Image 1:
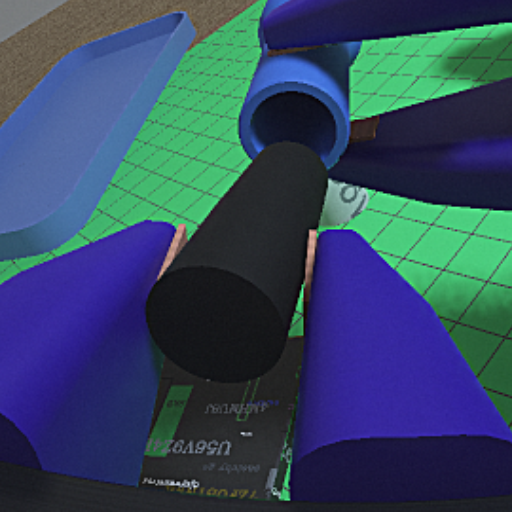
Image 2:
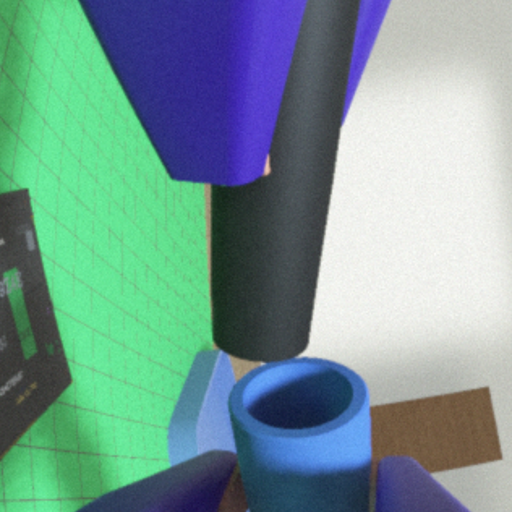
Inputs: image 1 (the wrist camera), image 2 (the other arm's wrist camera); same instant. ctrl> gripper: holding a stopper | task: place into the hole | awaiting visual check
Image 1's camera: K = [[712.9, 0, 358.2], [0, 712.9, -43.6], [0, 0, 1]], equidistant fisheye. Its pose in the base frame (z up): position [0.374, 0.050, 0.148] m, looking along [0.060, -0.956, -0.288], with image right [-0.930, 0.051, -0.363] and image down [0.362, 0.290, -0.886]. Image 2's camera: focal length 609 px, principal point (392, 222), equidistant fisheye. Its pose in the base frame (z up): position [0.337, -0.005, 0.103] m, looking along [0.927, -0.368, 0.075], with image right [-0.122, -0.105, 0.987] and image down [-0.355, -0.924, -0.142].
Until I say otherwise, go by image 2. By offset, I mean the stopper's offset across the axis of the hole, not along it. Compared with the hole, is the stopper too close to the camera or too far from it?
Too far
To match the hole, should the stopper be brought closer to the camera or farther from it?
Closer
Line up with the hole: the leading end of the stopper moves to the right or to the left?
right
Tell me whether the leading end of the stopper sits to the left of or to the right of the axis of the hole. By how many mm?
left, 4.0 mm
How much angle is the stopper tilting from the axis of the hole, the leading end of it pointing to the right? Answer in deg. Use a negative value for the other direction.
-9
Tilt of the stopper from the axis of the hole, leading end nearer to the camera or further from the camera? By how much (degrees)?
nearer, 2 deg
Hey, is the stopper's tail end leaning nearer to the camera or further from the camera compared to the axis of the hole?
further
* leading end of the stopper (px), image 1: (289, 178)
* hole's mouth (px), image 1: (293, 131)
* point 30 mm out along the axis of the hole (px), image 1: (276, 229)
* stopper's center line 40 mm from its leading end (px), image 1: (220, 313)
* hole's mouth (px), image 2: (297, 394)
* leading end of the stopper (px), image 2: (260, 337)
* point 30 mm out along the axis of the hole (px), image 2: (280, 171)
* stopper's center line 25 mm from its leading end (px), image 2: (275, 142)
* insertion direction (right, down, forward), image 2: [0.00, 0.93, 0.36]
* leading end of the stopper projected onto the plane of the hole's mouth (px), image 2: (266, 387)
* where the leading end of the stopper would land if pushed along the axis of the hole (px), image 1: (293, 155)
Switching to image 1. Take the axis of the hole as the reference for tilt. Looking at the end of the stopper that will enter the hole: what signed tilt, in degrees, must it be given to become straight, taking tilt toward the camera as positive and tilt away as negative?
5°
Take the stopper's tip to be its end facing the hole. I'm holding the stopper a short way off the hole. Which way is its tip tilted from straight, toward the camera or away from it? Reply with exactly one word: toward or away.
away
